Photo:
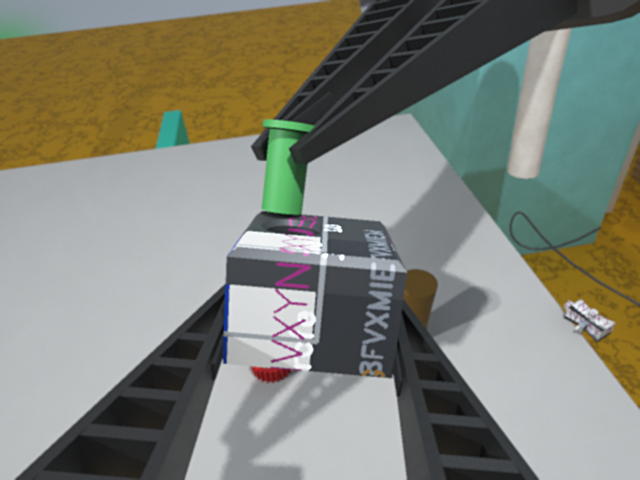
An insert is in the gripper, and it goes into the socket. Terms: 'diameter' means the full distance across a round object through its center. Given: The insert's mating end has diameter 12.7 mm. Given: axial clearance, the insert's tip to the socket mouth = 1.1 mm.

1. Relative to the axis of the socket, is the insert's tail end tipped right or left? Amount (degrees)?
right, 3°
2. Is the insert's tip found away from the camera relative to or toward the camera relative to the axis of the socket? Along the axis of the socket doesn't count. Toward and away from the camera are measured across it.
away
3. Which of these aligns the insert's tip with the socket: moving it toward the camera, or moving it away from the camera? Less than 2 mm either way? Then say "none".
toward
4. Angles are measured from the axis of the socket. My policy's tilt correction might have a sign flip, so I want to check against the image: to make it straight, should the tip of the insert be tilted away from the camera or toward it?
The tip should be tilted away from the camera.
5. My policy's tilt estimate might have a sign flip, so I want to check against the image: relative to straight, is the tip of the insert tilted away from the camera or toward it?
The tip is tilted toward the camera.
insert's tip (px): (281,211)
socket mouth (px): (293,227)
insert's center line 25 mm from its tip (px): (291,129)
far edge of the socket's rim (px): (293,221)
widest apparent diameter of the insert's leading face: 41 px
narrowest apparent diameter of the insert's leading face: 4 px
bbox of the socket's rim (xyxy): [266, 220, 319, 234]
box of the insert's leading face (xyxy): [261, 207, 301, 214]
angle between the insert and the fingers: 52°
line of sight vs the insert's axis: 84°
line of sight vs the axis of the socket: 76°
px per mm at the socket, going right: 3.5
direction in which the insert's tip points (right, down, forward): [-0.13, 0.98, 0.16]
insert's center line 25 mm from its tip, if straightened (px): (287,129)
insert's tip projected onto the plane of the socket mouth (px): (281,214)
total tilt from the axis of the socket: 7°
